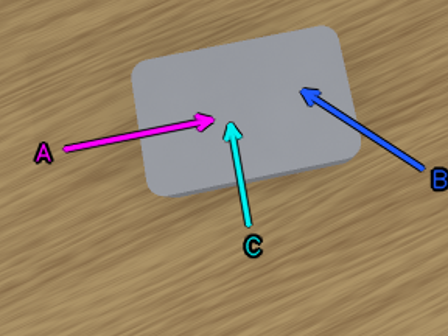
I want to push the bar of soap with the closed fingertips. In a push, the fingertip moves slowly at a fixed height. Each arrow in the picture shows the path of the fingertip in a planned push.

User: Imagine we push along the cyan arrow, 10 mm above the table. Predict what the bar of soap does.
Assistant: It slides, and turns clockwise by about 15° (seen from above).
